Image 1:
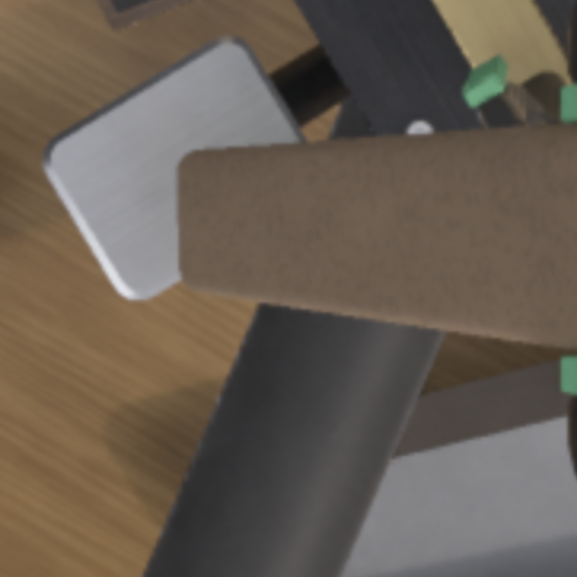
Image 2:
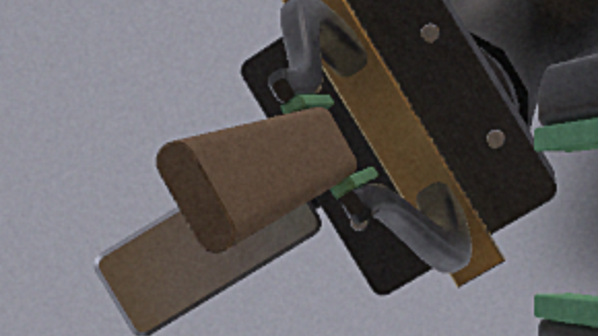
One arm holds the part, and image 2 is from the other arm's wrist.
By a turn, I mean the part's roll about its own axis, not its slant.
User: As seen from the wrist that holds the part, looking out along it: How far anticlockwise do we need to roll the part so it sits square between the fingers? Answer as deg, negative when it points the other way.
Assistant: -2
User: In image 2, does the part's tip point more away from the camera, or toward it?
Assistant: toward
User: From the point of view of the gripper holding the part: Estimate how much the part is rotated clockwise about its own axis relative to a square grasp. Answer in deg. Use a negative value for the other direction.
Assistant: -2
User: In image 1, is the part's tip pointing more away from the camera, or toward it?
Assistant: away
